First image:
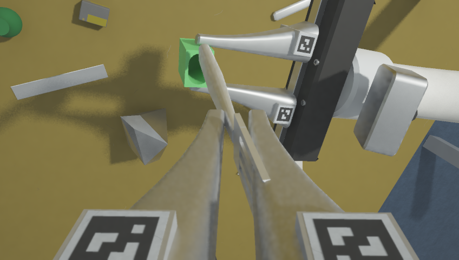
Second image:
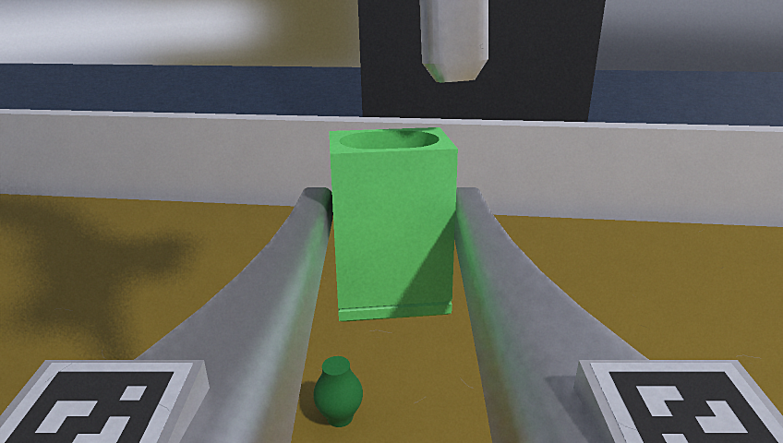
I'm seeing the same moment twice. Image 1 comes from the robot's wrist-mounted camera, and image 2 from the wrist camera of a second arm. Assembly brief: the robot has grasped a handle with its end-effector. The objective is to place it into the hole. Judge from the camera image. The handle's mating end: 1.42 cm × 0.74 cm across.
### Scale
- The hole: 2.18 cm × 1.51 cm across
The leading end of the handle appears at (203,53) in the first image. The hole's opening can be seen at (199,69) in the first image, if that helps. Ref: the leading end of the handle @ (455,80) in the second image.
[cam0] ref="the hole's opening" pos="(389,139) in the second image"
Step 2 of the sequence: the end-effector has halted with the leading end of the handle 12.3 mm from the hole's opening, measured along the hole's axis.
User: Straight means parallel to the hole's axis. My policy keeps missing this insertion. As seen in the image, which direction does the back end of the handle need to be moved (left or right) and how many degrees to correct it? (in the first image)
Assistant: Right, 4 degrees
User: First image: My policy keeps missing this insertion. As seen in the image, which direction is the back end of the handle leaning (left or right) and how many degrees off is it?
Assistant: Left, 4 degrees
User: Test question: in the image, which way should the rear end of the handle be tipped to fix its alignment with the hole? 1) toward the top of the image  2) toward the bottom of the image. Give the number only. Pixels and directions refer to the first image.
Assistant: 1
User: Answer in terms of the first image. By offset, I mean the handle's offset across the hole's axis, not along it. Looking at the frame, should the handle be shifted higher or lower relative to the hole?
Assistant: Lower
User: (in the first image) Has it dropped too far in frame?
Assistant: No
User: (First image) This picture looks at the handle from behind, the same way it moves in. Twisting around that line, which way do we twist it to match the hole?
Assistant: Clockwise.
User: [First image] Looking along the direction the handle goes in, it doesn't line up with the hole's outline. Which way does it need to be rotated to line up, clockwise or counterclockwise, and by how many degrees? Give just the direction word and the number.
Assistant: clockwise 7
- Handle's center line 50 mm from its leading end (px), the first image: (214,80)
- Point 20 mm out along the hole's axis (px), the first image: (204,78)
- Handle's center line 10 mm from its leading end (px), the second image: (454,30)
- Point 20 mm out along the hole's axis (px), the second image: (388,43)
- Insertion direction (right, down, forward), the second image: [0.01, 0.92, 0.39]
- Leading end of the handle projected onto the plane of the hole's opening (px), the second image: (453,137)
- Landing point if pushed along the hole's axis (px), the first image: (200,48)
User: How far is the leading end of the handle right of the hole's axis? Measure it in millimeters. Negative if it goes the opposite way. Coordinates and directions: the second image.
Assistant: +14
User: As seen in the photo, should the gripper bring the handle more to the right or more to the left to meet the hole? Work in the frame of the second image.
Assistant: It should bring it more to the left.
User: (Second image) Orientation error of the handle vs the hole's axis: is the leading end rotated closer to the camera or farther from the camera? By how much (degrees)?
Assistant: Closer, 3°
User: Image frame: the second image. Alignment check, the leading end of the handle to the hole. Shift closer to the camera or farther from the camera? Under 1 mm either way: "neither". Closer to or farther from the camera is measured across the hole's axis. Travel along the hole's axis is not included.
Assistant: Closer
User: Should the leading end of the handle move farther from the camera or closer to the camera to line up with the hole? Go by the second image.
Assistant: Closer
